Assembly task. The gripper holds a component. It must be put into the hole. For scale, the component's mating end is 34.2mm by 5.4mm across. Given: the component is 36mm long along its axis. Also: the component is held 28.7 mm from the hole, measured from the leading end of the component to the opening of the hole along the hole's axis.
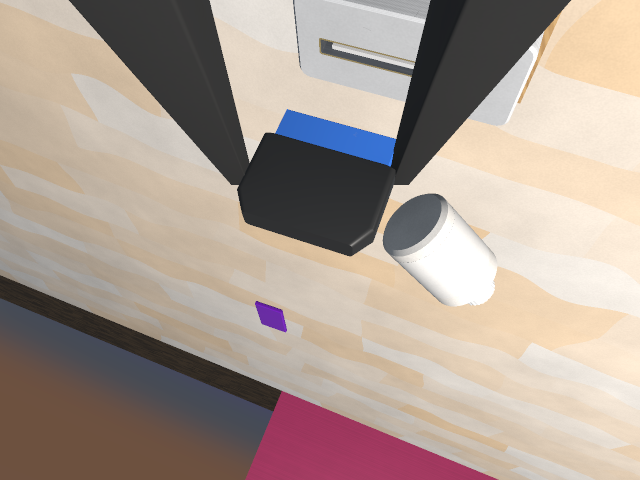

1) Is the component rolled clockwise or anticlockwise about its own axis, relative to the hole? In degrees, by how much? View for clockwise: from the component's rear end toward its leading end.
0°
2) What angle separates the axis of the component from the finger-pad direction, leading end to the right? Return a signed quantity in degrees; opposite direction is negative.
20
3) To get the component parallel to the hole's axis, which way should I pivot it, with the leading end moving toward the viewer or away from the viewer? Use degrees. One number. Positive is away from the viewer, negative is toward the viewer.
0
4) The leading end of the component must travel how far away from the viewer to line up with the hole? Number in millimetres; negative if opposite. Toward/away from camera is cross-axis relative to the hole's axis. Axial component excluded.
0
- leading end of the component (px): [341, 129]
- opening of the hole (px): [372, 58]
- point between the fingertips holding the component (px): [320, 175]
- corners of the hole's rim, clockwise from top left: [320, 39], [426, 65], [423, 78], [321, 52]
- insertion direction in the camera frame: [0.35, -0.85, 0.39]
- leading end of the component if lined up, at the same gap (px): [341, 129]
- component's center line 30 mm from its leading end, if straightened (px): [304, 213]
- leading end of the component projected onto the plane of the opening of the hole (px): [372, 58]
